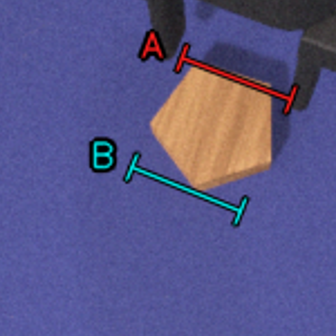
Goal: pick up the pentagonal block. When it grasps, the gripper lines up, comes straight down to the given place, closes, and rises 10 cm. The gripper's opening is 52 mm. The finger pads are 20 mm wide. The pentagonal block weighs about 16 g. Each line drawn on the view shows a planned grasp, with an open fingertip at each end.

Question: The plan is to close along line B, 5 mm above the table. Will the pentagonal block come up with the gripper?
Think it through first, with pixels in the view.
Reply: Open fingertips: (131, 167) and (240, 211)
Way in: clear.
The fingers overlap it by 9 mm from their tips.
They only catch its edge, so the first finger pushes it aside.
Answer: No
